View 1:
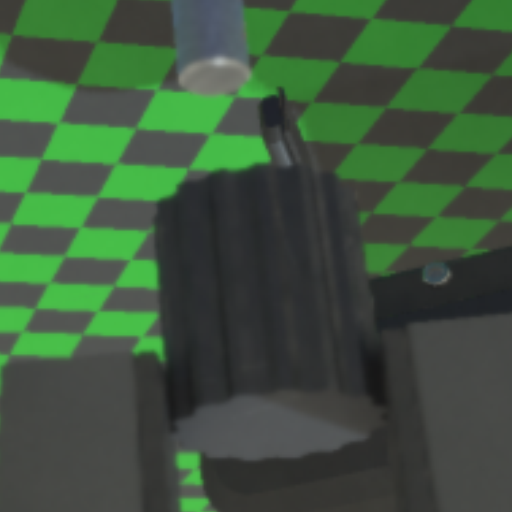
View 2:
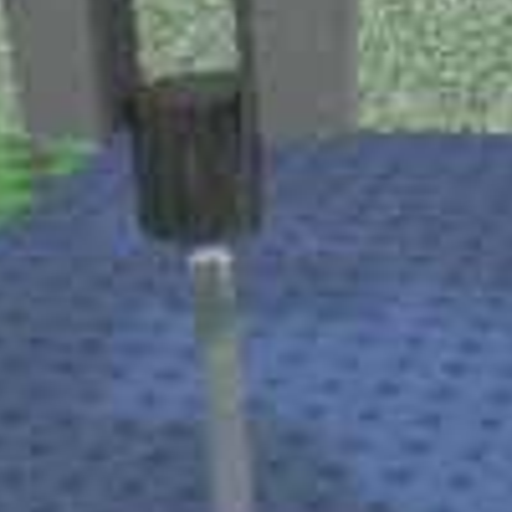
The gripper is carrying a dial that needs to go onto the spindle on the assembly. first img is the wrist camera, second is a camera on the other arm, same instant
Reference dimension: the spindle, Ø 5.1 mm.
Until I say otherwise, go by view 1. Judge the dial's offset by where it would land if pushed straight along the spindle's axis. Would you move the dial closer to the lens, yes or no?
Yes
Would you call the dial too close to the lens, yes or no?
No
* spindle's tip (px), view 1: (214, 80)
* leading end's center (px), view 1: (254, 208)
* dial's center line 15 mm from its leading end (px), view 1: (277, 413)
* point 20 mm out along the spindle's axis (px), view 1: (242, 352)
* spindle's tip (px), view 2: (210, 255)
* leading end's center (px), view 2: (203, 221)
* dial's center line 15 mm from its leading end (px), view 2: (192, 96)
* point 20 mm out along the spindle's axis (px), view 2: (196, 94)
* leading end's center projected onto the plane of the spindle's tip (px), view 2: (208, 278)
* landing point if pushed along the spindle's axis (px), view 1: (245, 124)
